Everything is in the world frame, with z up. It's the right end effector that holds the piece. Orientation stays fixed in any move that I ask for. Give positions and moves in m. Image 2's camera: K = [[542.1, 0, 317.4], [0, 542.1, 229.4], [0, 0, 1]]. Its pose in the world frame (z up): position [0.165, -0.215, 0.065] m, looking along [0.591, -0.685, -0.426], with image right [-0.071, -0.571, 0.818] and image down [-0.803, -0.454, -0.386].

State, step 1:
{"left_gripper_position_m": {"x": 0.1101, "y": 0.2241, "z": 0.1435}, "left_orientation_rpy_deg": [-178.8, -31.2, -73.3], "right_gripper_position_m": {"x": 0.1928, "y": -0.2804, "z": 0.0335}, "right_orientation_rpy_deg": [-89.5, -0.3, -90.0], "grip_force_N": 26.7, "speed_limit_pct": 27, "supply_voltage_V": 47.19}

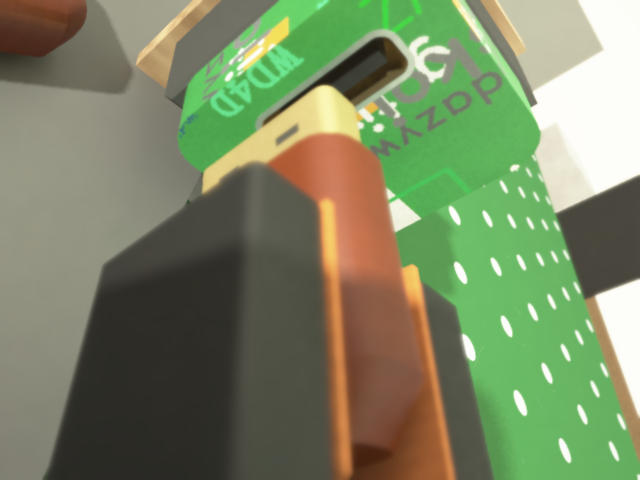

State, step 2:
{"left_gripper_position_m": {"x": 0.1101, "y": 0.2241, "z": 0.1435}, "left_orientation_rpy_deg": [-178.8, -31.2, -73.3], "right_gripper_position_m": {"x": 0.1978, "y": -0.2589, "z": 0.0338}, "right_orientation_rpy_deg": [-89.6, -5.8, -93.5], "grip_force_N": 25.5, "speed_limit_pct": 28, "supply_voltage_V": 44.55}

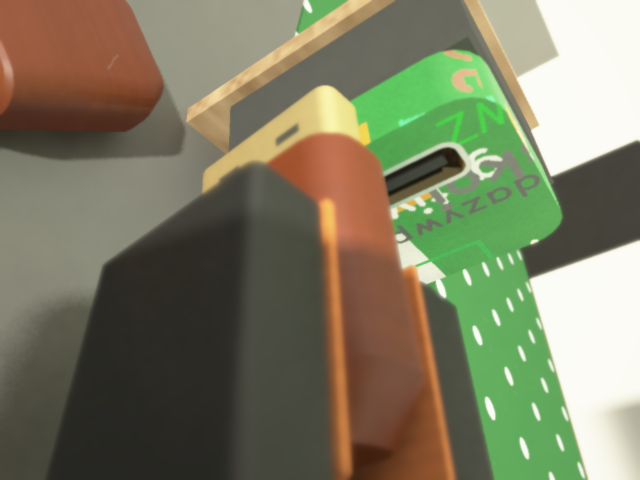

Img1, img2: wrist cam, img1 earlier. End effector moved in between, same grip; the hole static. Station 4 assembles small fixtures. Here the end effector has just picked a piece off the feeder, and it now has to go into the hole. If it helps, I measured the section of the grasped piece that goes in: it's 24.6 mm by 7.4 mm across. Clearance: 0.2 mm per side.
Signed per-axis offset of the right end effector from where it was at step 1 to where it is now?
{"x": 0.0050, "y": 0.0215, "z": 0.0003}
